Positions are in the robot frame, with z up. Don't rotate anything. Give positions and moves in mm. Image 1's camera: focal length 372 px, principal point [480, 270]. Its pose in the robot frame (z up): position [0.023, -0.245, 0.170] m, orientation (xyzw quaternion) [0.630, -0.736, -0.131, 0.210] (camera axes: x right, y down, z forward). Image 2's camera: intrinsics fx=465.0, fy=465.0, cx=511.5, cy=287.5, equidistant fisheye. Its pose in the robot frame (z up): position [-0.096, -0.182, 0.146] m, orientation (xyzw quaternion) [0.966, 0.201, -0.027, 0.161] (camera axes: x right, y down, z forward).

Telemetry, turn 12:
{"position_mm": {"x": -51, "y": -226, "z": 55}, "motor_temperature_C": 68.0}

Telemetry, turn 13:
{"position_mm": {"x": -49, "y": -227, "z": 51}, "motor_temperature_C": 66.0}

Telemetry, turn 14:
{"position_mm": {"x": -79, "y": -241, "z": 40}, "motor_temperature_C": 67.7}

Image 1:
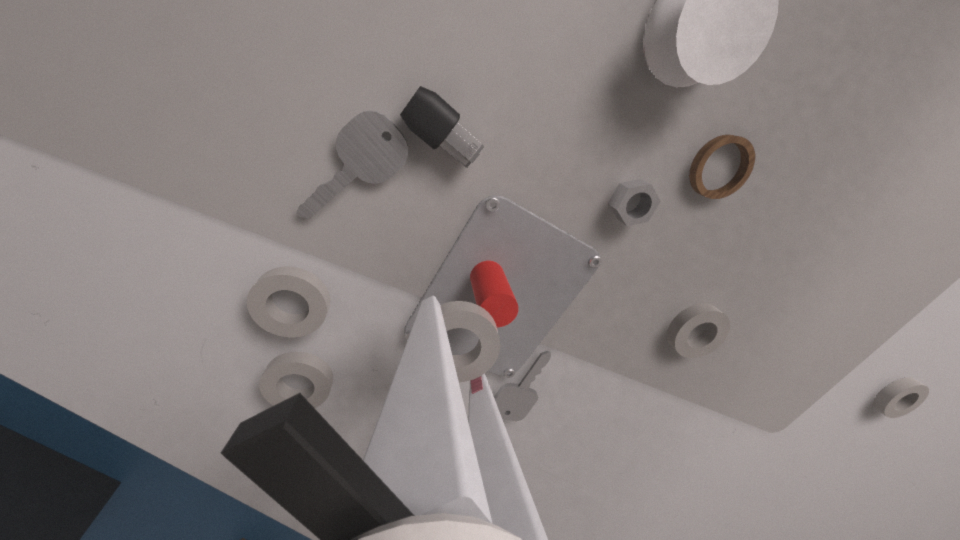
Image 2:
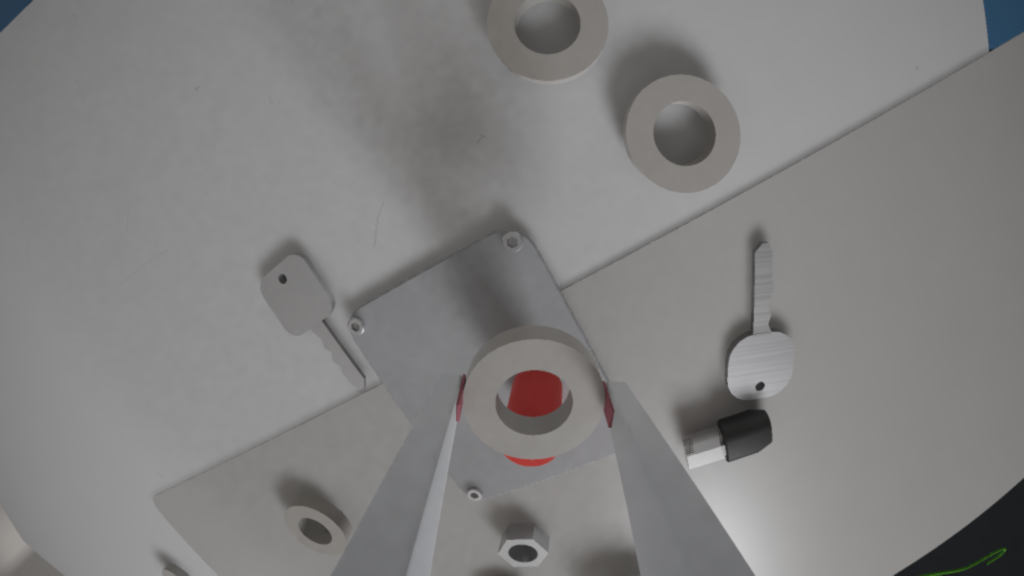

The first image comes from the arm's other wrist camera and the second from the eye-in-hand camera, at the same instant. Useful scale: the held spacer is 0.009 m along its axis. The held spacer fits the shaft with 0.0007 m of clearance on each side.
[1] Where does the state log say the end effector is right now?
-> {"x": -79, "y": -241, "z": 40}

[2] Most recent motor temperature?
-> 67.7 C

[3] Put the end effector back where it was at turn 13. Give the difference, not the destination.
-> {"x": 30, "y": 14, "z": 11}

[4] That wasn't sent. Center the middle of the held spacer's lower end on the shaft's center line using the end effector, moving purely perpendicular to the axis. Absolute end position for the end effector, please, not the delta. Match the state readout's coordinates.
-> {"x": -72, "y": -261, "z": 40}
